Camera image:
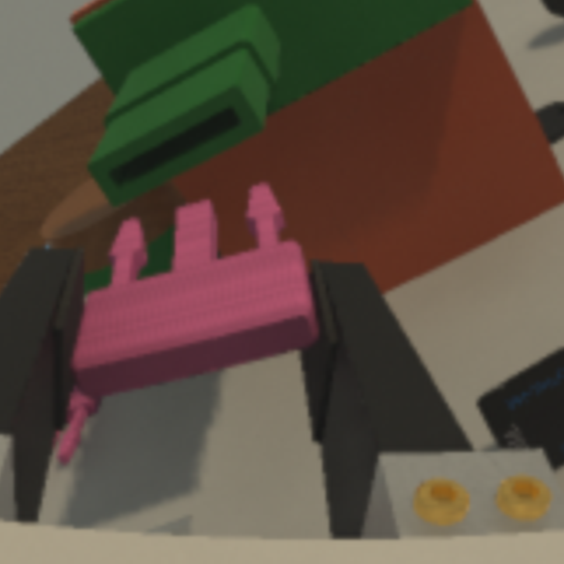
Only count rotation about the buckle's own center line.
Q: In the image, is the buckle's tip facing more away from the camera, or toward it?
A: away

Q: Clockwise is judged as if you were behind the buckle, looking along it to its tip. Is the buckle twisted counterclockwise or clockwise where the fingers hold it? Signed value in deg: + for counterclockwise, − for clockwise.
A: +19.7

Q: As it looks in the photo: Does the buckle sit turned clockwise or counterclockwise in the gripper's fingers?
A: counterclockwise
